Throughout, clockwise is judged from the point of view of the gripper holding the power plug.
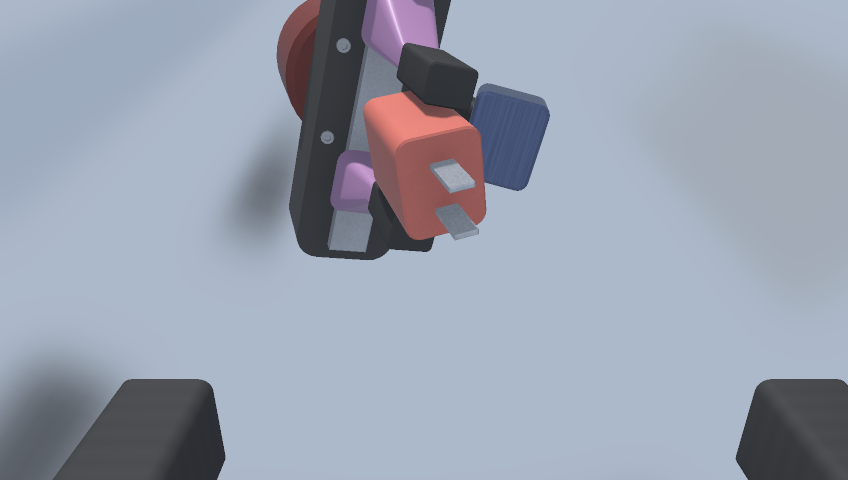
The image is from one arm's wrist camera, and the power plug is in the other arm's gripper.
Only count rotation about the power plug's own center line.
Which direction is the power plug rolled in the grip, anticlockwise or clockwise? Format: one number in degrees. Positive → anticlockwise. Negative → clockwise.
-21
